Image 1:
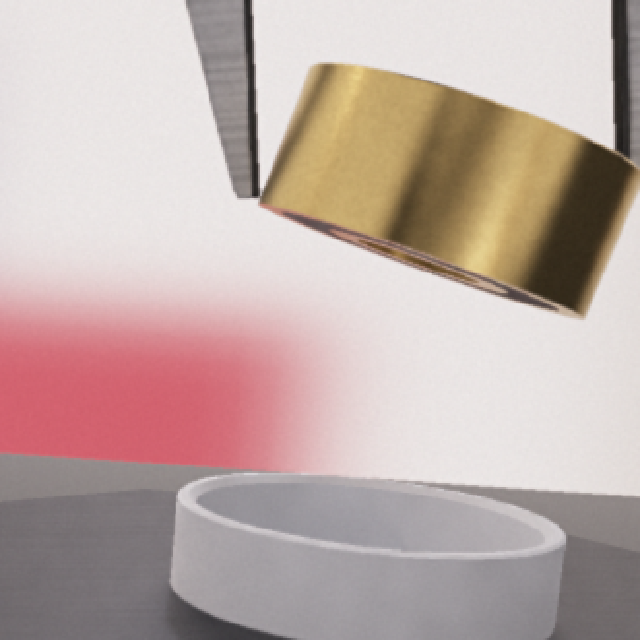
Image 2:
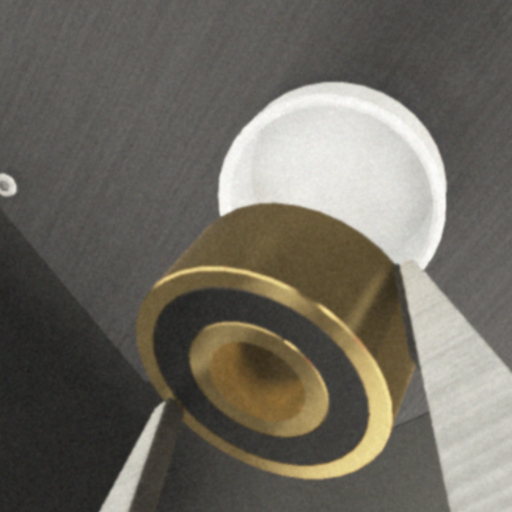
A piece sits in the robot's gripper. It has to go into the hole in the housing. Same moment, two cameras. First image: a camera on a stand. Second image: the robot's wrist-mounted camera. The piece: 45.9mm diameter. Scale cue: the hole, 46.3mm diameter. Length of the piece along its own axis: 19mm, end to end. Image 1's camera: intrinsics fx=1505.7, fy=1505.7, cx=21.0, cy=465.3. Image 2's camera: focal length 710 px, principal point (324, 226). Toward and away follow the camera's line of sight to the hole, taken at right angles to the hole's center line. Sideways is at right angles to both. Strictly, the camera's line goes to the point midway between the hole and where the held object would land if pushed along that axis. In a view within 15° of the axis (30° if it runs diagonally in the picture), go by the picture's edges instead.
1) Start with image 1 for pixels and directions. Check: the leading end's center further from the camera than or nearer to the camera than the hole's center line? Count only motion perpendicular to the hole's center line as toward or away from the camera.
Further
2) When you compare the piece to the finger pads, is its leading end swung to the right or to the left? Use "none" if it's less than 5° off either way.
Left
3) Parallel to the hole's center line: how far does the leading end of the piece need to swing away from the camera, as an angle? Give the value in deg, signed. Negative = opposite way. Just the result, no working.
+4
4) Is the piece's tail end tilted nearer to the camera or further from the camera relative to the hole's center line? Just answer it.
Further
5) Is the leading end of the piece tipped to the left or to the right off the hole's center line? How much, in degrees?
15° left
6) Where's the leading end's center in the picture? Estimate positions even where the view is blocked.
(417, 261)
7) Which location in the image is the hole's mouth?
(367, 509)
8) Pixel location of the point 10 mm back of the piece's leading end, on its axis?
(445, 190)
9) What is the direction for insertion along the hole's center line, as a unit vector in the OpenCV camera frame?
[-0.07, 0.98, 0.18]
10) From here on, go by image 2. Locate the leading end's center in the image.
(301, 309)
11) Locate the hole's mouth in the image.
(328, 208)
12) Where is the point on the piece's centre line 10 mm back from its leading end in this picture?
(279, 345)
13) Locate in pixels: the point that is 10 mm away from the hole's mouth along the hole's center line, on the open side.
(321, 225)
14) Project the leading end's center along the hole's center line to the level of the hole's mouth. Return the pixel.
(330, 237)
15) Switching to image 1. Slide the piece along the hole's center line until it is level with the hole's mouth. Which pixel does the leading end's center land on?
(389, 503)
